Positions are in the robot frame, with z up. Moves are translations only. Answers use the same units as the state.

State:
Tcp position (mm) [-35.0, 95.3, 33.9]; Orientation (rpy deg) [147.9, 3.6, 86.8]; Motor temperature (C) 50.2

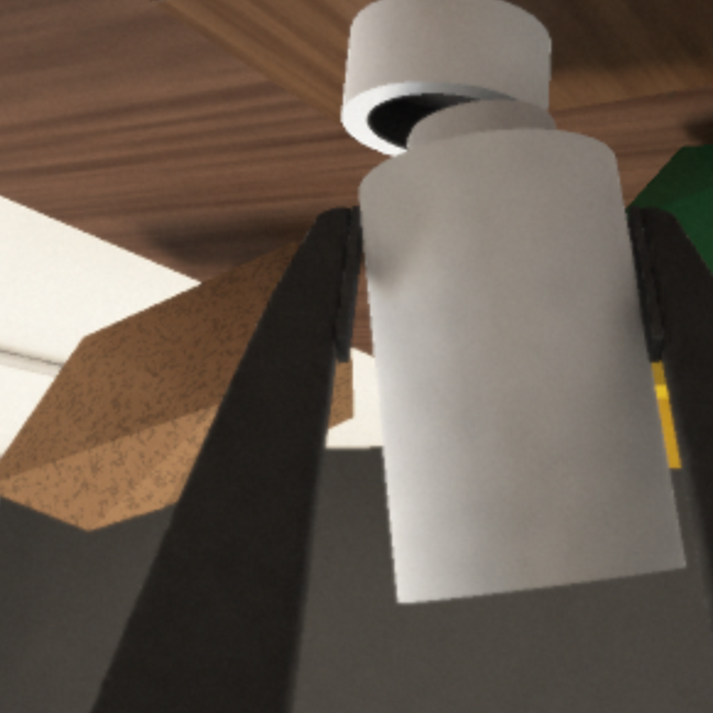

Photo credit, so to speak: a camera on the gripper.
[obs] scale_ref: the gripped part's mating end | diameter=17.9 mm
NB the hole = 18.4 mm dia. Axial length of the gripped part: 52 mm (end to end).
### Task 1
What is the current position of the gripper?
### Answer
[-35.0, 95.3, 33.9]
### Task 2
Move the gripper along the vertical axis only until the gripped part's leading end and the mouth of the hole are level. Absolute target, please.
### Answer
[-35.0, 95.3, 32.3]
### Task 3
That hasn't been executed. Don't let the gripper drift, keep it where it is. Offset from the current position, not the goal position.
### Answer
[0.0, 0.0, 0.0]
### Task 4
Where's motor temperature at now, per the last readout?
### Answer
50.2 C
